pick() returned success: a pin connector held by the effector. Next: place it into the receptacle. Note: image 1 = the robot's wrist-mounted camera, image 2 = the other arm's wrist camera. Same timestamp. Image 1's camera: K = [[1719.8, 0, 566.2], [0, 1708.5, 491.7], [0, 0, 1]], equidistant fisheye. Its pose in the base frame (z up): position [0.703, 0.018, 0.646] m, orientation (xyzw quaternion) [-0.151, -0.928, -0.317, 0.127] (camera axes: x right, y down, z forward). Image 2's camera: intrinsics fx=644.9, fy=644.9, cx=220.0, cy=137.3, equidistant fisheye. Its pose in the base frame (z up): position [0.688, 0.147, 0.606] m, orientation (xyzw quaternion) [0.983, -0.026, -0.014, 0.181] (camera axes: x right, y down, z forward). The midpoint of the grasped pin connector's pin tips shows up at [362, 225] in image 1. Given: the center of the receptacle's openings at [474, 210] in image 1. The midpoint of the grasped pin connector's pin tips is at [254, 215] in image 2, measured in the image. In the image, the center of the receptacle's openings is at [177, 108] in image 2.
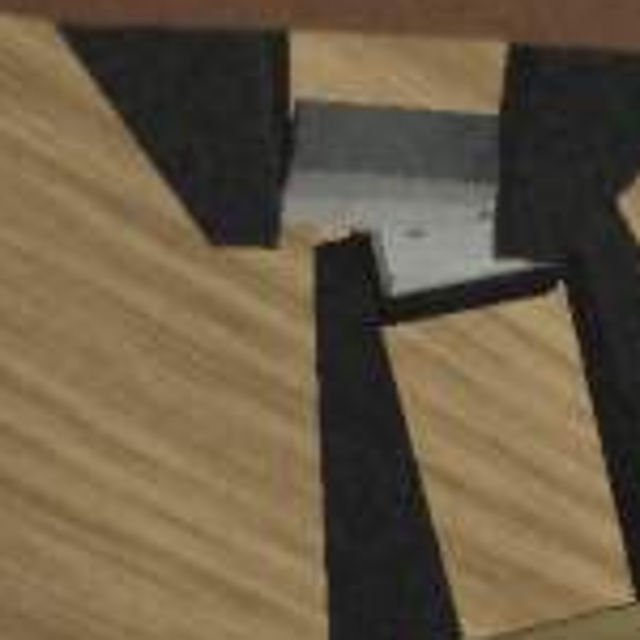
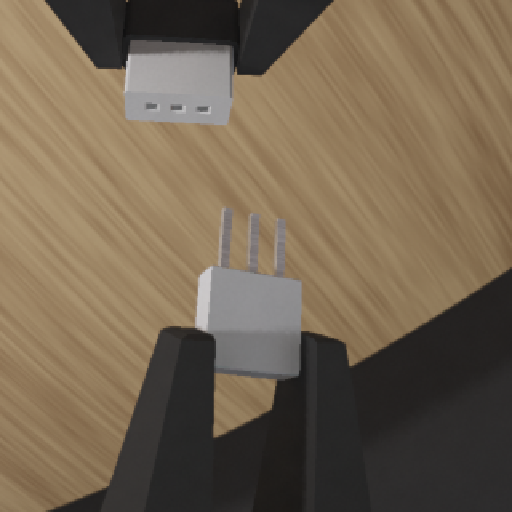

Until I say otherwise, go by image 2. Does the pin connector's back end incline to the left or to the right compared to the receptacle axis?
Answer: left

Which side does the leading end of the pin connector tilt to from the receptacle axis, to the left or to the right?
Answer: right
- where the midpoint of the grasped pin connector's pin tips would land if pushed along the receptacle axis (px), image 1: [354, 277]
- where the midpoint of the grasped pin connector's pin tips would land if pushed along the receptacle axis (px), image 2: [251, 100]

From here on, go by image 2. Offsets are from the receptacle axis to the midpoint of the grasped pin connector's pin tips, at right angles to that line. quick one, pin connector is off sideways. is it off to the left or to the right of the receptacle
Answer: to the right
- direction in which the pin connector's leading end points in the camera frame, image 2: [0.07, -0.87, 0.50]

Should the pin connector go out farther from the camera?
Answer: Yes
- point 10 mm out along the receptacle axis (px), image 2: [175, 153]
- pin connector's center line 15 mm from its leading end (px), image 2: [249, 297]

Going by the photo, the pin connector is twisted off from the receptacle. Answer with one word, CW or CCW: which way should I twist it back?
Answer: CCW

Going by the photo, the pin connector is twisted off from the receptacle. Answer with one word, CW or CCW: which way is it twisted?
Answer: CW
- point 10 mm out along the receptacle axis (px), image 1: [483, 186]

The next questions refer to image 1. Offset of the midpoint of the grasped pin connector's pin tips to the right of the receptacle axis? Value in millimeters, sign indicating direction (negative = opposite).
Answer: -12.7

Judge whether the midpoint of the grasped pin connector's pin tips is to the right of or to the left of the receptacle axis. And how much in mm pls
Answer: left, 12.7 mm

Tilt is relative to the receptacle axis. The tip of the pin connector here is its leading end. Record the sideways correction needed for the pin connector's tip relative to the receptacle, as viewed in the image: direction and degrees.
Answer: Right, 4°

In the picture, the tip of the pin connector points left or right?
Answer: left
